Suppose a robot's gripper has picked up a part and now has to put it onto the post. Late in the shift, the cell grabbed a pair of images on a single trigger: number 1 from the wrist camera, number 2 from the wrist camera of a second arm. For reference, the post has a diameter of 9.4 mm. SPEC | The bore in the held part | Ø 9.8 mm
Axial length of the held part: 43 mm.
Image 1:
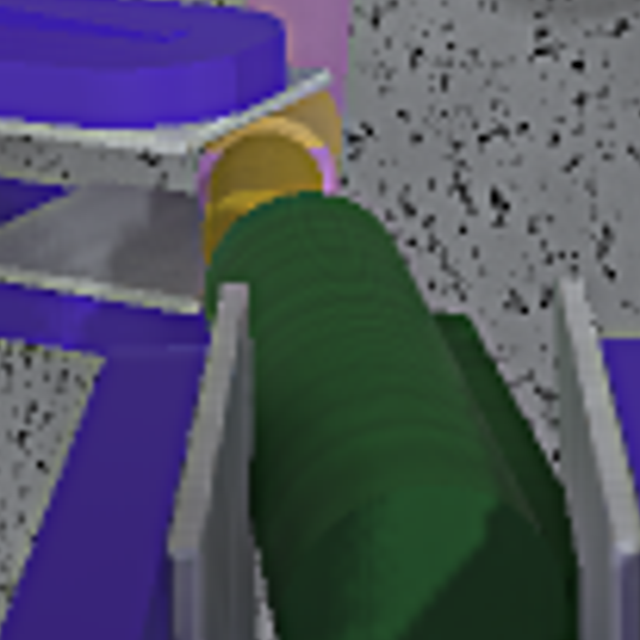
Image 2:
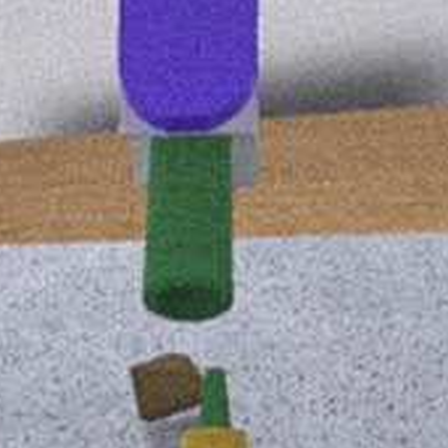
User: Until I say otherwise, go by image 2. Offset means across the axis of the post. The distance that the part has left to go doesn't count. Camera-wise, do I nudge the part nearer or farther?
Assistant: nearer
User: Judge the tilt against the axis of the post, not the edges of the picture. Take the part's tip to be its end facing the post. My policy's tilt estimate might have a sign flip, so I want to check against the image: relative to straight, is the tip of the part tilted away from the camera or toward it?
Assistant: The tip is tilted toward the camera.
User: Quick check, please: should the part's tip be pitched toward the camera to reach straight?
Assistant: No
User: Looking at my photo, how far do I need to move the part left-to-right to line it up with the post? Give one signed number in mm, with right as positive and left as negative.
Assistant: +4 mm
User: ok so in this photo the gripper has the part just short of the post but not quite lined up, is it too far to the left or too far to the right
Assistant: too far to the left
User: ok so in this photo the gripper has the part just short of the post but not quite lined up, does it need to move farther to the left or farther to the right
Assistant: farther to the right
